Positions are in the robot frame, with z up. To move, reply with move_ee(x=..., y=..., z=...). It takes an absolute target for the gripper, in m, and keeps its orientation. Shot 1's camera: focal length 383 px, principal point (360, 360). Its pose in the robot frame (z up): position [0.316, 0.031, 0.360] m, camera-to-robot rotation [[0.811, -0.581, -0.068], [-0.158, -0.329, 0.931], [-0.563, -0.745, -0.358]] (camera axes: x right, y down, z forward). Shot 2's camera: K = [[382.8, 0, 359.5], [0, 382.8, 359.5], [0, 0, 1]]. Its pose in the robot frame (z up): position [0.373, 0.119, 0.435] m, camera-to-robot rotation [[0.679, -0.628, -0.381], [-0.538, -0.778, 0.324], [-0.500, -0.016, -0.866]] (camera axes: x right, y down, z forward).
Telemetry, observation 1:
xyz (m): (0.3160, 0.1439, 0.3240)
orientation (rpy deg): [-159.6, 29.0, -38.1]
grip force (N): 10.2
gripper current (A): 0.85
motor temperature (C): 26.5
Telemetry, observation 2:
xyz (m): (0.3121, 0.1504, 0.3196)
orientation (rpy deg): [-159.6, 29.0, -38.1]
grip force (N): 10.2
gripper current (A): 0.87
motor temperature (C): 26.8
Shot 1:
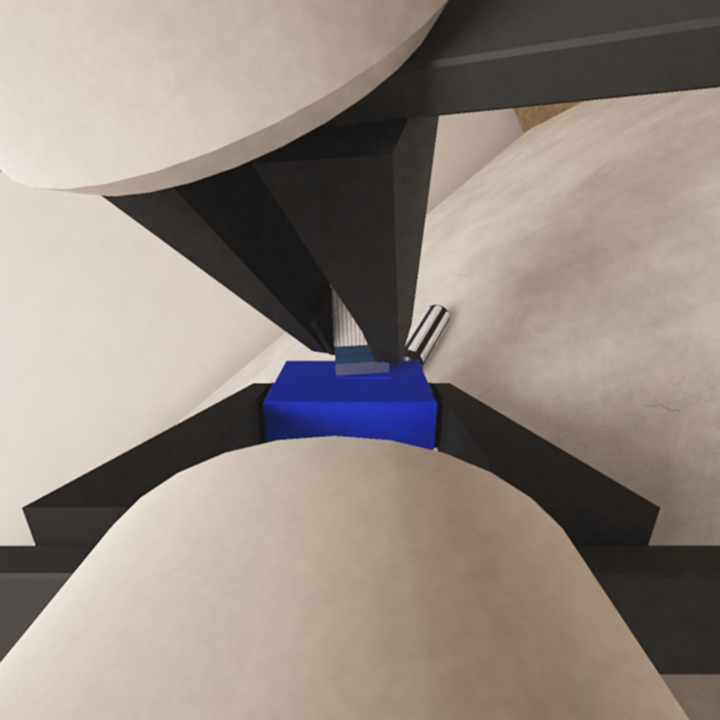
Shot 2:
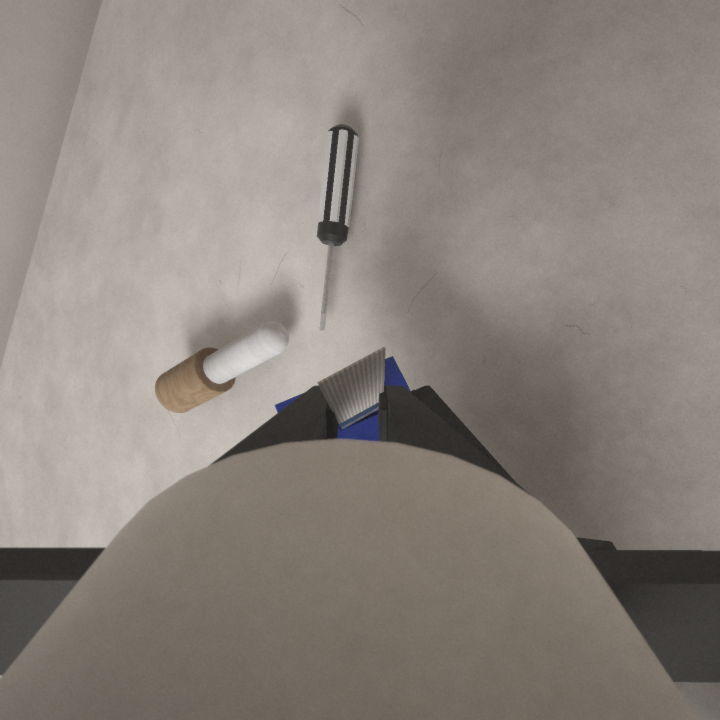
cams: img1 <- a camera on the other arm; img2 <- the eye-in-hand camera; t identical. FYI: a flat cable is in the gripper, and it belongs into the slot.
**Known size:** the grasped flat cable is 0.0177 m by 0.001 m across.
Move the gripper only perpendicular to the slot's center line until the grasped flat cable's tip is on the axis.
move_ee(x=0.3120, y=0.1502, z=0.3196)
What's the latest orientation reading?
[-159.6, 29.0, -38.1]
